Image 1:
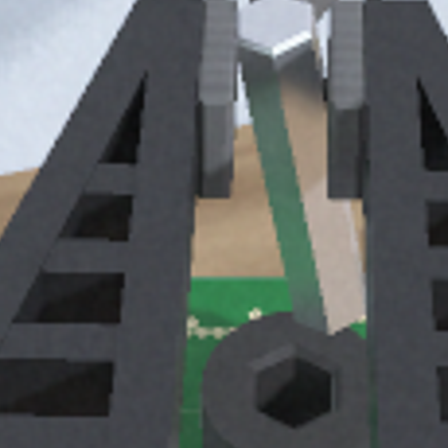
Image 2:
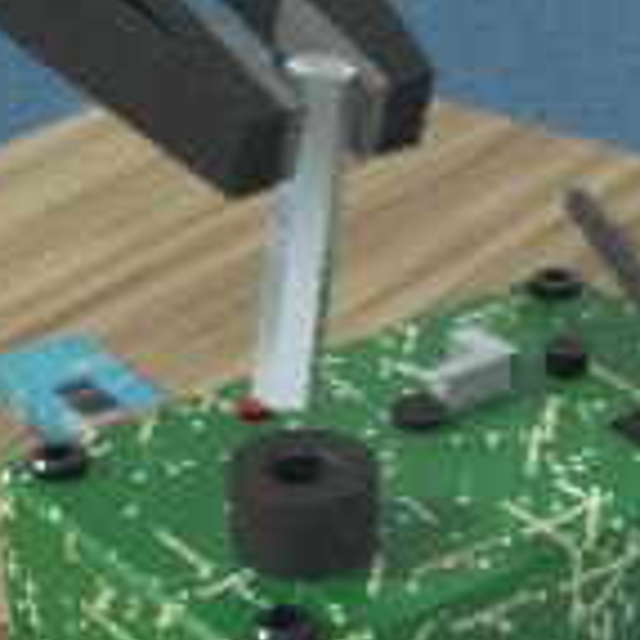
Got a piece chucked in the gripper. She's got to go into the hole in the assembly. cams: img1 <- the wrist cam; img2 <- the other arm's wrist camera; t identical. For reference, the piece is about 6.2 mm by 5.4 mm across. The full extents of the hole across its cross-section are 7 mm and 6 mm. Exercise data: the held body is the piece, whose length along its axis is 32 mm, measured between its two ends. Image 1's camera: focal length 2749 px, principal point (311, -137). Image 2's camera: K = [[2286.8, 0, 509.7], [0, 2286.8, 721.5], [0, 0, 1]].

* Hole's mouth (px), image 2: (301, 465)
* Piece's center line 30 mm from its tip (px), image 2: (320, 81)

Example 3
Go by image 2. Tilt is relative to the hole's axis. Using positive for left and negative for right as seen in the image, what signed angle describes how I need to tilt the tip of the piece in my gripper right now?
-8°
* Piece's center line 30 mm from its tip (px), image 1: (275, 35)
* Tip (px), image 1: (331, 305)

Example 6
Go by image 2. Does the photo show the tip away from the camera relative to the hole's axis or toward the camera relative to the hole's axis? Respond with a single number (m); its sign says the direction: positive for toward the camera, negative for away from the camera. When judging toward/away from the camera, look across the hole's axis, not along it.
0.003

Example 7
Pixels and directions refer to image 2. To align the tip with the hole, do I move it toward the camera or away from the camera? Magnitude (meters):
Away, 0.003 m
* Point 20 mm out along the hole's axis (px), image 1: (298, 226)

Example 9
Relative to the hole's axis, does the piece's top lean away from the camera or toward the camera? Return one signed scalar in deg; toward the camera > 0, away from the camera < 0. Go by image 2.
-4
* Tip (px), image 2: (284, 401)

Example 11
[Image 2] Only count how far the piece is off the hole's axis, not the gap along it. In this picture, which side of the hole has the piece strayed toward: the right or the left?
It has strayed toward the left.
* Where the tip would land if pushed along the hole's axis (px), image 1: (328, 370)
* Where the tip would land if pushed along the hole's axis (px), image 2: (288, 480)
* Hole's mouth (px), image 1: (293, 386)
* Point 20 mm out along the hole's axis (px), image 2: (293, 273)
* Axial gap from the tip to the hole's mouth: 0.008 m

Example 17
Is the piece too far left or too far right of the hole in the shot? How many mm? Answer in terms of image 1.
Right, 3 mm
